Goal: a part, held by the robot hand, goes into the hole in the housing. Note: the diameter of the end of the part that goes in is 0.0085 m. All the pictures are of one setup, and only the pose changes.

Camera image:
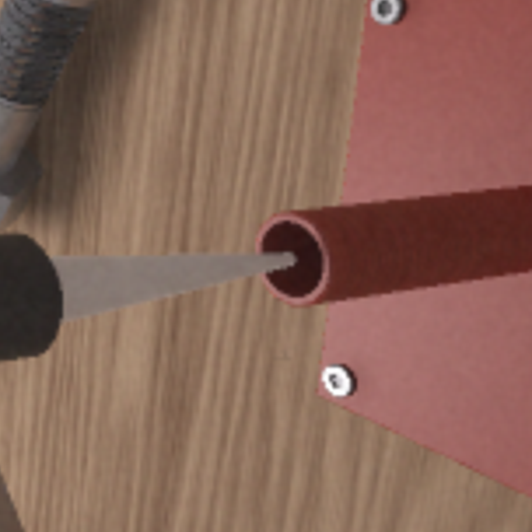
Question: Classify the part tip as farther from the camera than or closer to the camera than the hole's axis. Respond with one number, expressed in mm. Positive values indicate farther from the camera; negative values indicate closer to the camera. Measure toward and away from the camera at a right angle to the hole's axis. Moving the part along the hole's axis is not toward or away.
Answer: 0
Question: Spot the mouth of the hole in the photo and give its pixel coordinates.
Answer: (290, 259)

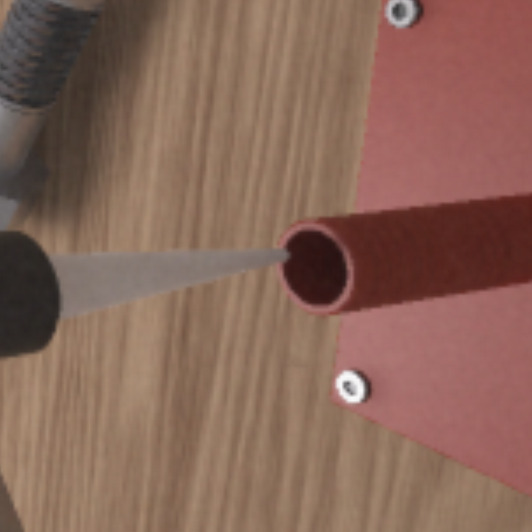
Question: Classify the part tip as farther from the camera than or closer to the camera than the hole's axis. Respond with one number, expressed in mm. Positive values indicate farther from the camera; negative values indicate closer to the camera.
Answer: 3
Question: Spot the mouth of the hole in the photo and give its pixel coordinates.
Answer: (313, 267)

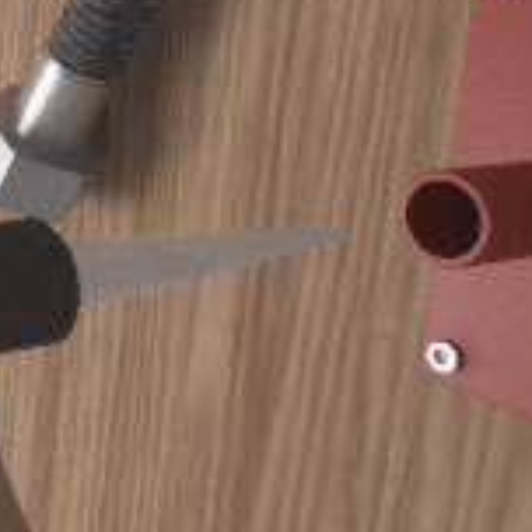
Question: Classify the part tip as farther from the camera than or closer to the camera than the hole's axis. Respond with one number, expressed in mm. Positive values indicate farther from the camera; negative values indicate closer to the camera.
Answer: 4
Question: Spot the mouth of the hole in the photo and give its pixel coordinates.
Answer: (442, 219)

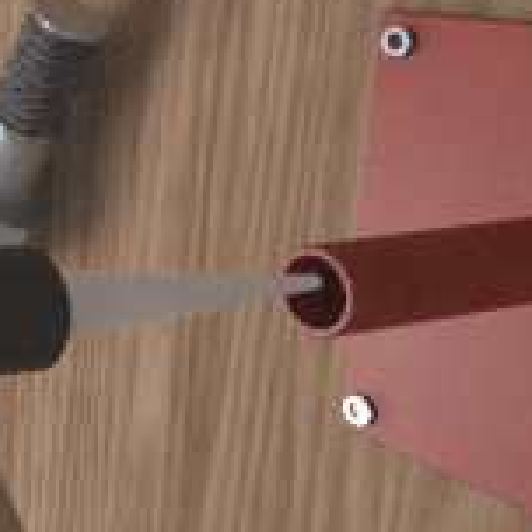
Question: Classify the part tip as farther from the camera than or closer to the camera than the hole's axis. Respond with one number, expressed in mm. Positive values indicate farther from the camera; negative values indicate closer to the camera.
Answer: -6
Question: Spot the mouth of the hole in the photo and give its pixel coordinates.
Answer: (313, 291)

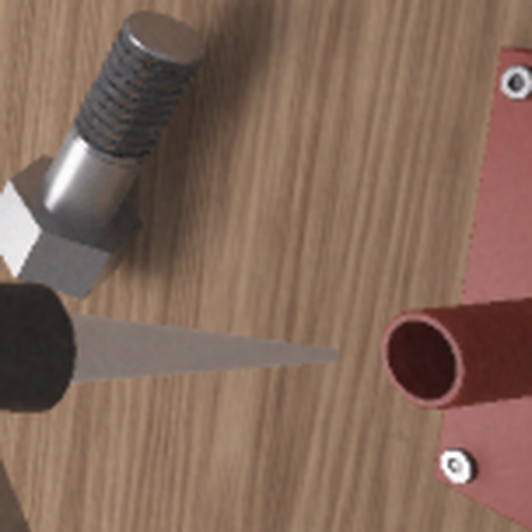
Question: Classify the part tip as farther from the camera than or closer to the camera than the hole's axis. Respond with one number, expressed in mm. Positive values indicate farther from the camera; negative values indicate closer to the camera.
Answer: 2
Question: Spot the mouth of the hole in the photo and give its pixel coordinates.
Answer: (420, 359)

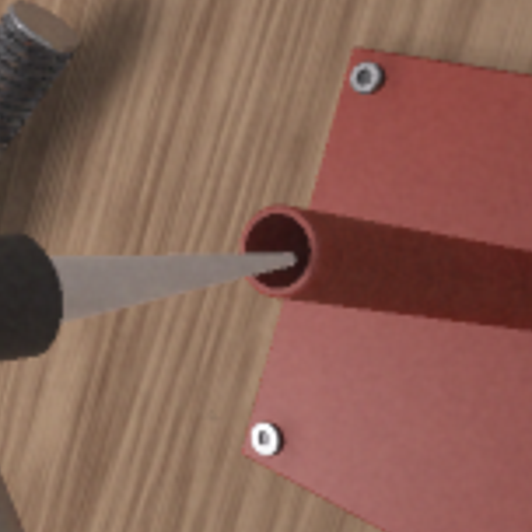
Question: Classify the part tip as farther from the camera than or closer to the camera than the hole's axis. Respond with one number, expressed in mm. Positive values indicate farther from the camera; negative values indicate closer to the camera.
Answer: -2
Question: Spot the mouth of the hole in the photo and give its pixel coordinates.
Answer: (276, 250)

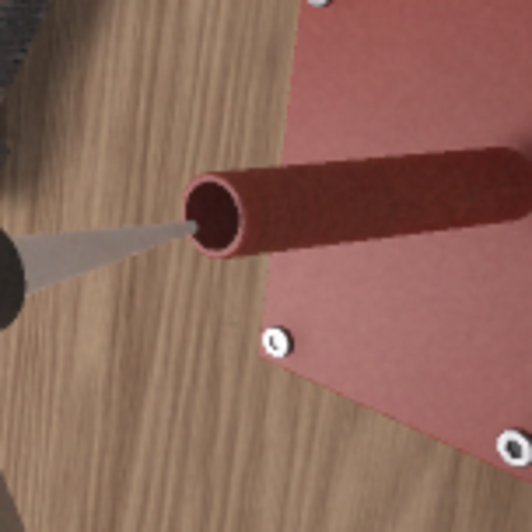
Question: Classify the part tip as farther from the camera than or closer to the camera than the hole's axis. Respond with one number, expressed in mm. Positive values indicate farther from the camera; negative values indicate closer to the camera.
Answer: 1
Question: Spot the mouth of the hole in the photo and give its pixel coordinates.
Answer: (211, 216)

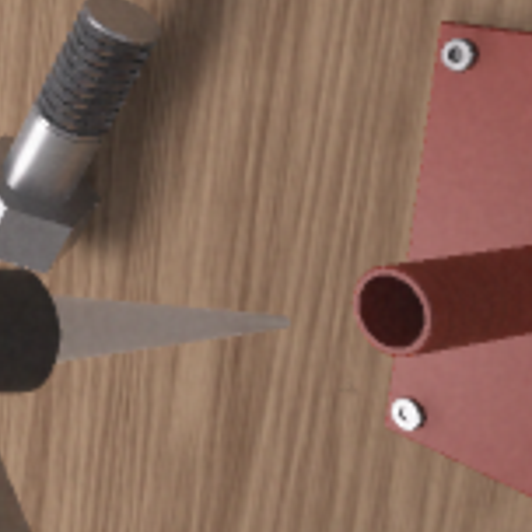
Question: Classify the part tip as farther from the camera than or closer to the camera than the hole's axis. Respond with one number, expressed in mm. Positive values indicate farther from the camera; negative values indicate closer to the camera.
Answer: 1
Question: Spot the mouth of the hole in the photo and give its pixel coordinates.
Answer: (390, 311)
